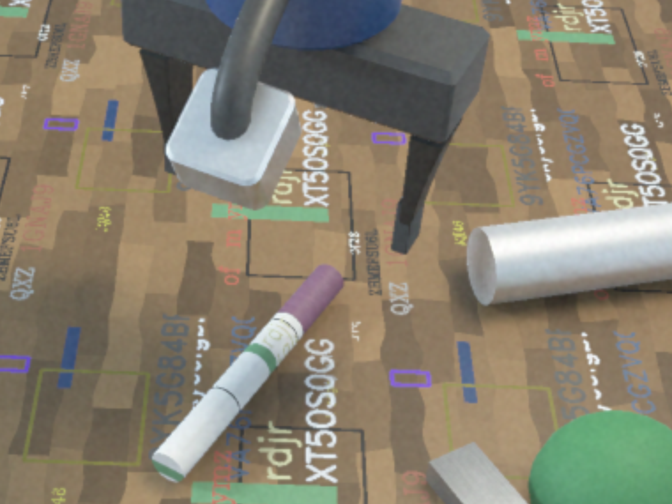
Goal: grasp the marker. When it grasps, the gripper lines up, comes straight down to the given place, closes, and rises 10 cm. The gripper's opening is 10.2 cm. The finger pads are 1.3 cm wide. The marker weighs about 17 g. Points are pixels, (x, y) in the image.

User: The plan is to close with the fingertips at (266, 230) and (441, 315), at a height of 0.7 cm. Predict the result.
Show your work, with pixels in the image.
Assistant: Way in: clear.
Between the pads: nothing. They close 0.4 cm to the side of it.
Answer: The fingers miss it, and close on air.
